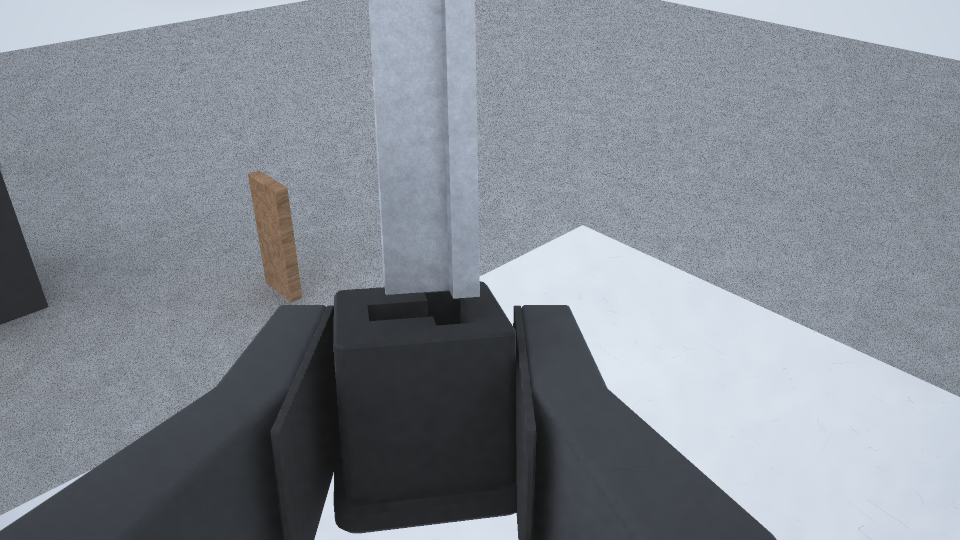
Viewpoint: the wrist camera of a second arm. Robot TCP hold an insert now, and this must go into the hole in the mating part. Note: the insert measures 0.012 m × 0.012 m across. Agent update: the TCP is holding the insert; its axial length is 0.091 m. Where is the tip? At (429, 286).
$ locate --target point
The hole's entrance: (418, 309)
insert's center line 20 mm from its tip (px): (423, 138)
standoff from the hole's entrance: 3.3 mm
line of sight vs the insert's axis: 72°
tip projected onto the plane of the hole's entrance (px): (429, 308)
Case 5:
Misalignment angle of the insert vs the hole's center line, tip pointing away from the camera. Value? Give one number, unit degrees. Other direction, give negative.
0
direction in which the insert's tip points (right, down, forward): [0.02, 0.96, 0.28]
